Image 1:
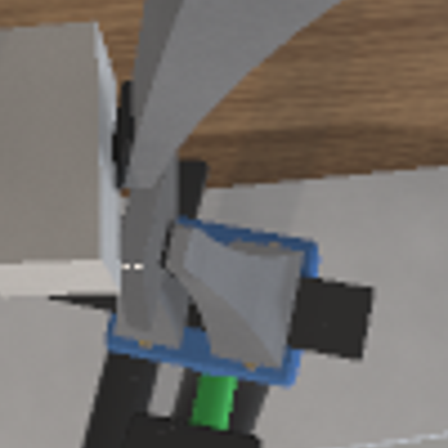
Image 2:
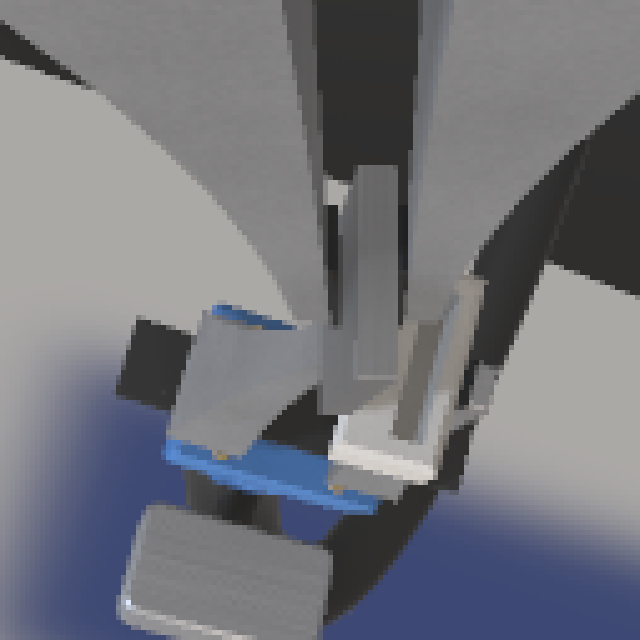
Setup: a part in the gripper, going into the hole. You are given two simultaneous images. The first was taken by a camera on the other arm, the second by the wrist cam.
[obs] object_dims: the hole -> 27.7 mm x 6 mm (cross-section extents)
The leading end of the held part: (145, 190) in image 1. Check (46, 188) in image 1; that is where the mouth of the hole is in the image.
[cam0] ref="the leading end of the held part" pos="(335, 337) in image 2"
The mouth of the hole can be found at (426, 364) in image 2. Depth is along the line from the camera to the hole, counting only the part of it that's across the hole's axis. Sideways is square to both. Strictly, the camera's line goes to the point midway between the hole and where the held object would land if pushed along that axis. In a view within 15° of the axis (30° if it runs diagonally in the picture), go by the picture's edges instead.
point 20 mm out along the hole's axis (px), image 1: (66, 220)
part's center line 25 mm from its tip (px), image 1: (149, 232)
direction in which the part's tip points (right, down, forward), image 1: [-0.12, -0.33, -0.94]
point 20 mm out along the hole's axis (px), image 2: (441, 344)
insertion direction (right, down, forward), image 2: [-0.08, 0.21, 0.97]
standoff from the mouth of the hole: 3.6 mm
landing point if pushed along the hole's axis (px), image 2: (335, 341)
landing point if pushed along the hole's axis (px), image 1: (143, 184)
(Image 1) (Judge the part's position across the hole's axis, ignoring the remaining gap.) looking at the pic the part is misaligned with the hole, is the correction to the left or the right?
to the left
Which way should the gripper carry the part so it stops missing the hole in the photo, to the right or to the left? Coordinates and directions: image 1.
It should carry it to the left.
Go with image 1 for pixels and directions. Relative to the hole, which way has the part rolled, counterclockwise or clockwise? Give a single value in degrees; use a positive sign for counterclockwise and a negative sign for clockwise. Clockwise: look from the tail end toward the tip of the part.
15
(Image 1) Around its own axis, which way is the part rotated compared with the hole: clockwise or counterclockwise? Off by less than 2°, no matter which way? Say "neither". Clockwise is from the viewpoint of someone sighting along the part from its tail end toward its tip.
counterclockwise
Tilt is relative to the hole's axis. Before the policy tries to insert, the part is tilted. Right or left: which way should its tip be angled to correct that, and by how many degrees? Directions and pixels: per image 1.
Left, 4 degrees
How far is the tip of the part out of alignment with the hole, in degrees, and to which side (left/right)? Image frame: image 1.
4 degrees, right
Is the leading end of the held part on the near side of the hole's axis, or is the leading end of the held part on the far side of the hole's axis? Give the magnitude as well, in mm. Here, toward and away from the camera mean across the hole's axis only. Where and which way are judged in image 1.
near side, 6.6 mm
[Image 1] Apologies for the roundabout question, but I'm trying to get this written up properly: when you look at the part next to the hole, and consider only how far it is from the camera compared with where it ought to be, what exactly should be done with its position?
Move it farther from the camera
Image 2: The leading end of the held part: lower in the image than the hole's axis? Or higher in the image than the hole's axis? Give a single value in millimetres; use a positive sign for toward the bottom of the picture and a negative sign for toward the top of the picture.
-3.9
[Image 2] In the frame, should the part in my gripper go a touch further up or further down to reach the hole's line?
down
